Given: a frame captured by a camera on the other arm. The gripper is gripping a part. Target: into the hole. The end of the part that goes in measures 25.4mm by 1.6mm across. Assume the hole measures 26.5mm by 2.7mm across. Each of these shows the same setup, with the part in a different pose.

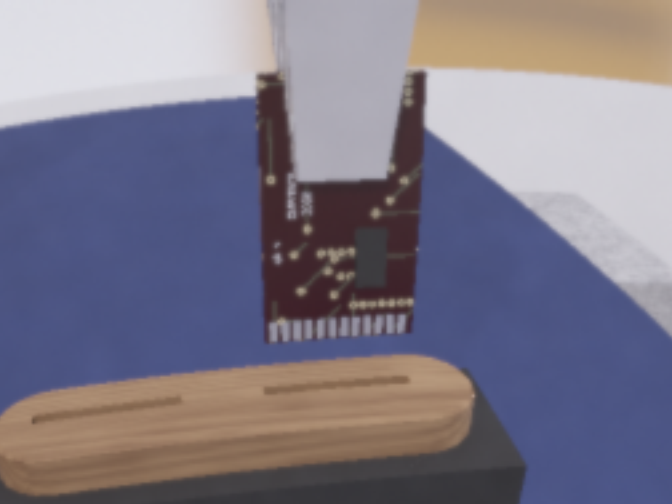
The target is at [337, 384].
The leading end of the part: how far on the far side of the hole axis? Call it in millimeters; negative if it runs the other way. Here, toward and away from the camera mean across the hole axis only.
0.0
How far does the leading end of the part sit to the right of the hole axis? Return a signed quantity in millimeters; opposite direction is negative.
0.0
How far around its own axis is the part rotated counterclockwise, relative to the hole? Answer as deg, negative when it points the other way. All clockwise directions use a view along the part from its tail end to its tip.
0.0
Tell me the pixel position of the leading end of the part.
[338, 336]

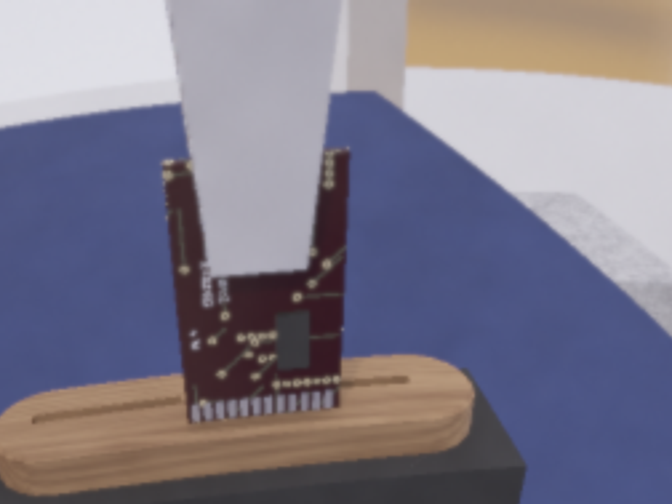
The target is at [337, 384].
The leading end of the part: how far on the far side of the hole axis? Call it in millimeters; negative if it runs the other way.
-10.6
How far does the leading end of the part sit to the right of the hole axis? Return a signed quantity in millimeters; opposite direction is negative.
-12.7
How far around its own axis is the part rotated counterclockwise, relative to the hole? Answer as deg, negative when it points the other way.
0.0
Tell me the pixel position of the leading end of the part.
[263, 413]

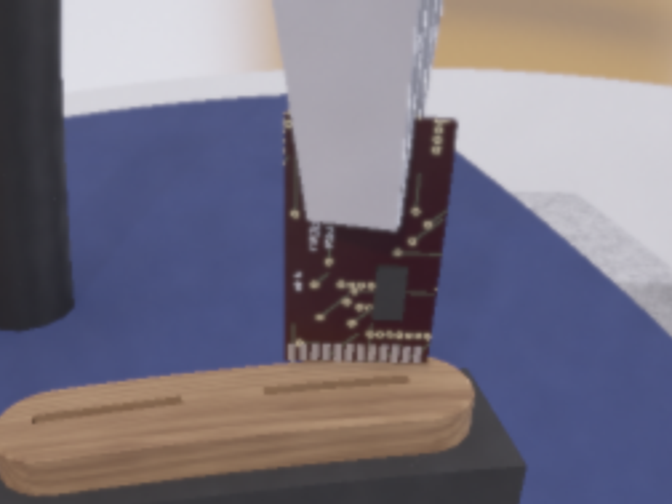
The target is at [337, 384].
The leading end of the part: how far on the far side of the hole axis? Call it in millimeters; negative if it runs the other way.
2.4
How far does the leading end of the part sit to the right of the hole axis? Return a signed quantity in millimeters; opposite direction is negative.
3.0
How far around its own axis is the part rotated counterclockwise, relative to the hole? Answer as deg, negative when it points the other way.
-9.2
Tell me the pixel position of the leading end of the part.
[355, 360]

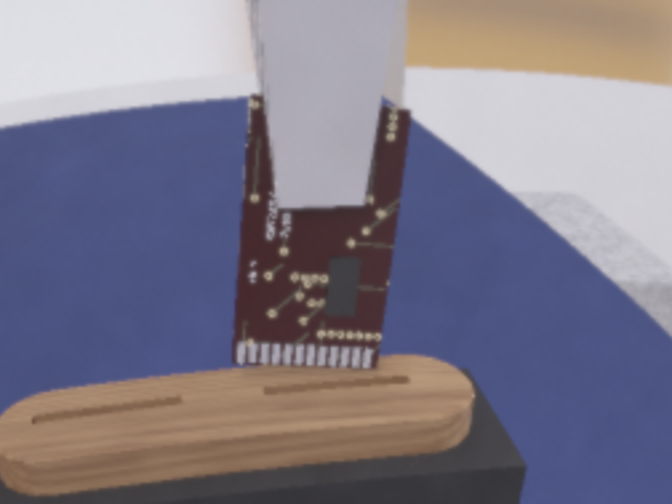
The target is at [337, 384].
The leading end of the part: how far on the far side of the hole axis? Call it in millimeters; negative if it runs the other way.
-0.7
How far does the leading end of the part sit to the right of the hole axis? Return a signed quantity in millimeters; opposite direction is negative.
-5.8
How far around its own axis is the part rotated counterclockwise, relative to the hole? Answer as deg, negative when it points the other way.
-1.8
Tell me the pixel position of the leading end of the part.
[304, 365]

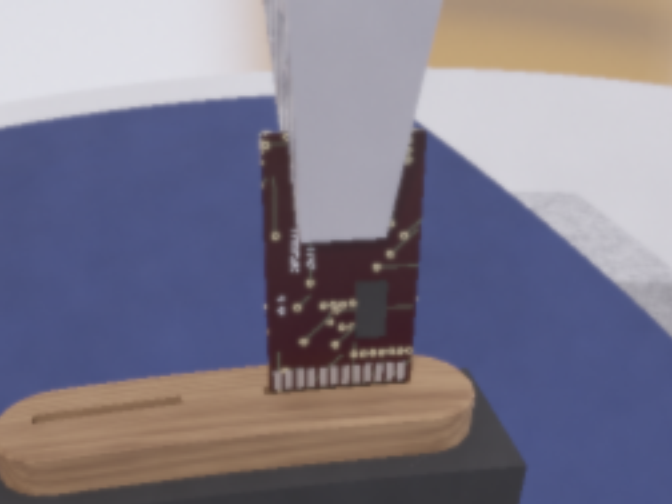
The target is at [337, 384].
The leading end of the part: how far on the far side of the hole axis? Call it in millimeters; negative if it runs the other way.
0.2
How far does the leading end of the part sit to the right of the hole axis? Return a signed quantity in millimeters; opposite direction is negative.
0.5
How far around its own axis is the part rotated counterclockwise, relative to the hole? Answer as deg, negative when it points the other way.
0.0
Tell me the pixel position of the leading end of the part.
[340, 383]
